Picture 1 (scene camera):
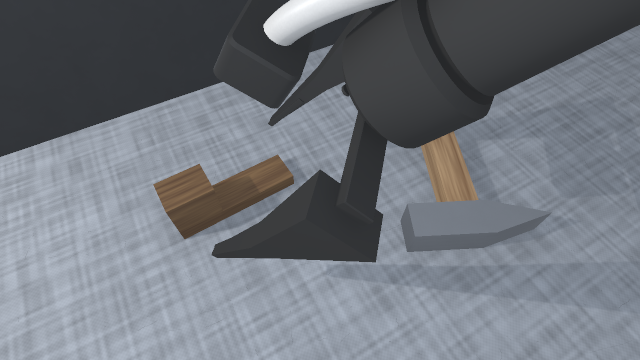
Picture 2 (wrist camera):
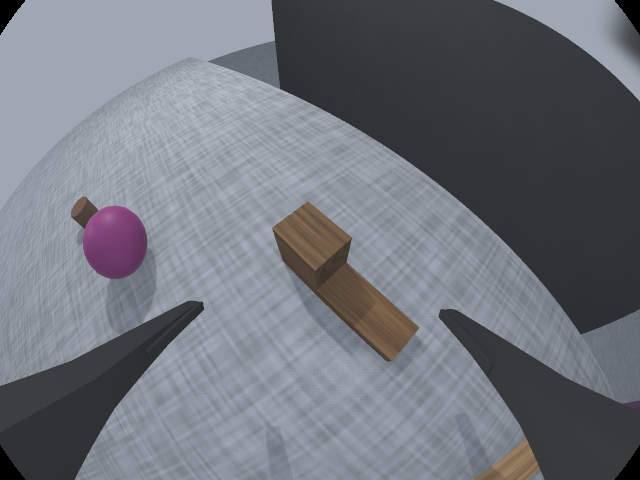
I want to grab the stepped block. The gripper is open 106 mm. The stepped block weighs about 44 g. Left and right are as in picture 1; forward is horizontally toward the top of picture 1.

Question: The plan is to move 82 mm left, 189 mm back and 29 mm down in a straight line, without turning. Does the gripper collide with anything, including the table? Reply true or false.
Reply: true
